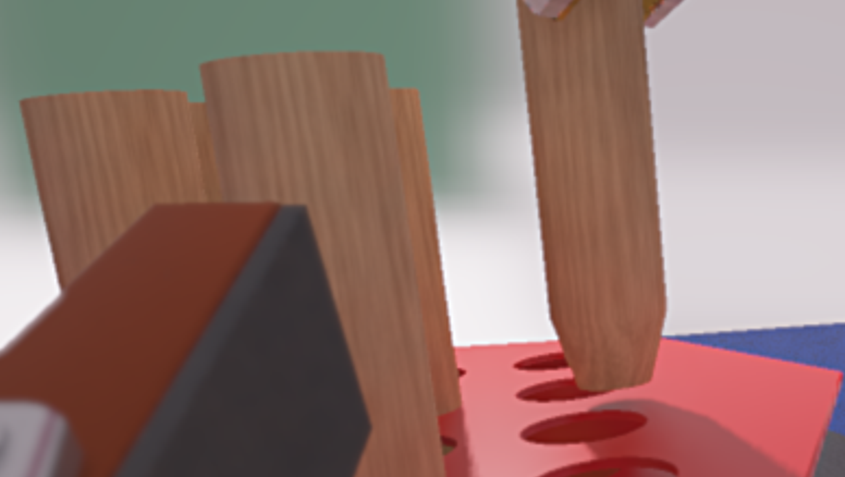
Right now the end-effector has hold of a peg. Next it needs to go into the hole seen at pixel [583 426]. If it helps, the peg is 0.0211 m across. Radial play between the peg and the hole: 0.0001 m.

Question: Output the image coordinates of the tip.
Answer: [615, 382]

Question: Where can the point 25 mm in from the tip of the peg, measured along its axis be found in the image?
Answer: [602, 243]

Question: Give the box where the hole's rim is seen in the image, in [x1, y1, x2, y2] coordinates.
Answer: [519, 409, 647, 445]

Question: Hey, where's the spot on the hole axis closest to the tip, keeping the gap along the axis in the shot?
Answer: [581, 405]

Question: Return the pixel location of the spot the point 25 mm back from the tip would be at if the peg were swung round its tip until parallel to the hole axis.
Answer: [599, 243]

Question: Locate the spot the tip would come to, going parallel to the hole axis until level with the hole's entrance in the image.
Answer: [617, 402]

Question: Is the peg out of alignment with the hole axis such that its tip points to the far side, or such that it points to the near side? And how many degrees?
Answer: 1° to the near side

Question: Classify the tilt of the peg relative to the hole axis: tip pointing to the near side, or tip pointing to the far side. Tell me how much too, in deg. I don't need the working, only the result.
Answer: 1° to the near side

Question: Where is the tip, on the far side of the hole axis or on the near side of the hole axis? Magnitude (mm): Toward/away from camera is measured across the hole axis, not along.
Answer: 14.6 mm to the far side

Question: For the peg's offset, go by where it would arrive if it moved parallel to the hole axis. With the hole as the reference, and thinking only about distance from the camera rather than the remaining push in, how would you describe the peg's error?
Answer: Further from the camera than the target

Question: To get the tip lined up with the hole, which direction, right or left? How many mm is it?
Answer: 6.2 mm left

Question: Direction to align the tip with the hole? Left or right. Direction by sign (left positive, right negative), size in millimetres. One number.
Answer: +6.2

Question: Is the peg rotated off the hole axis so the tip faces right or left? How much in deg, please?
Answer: 1° left

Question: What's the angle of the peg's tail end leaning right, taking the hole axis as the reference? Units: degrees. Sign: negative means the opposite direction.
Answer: +1
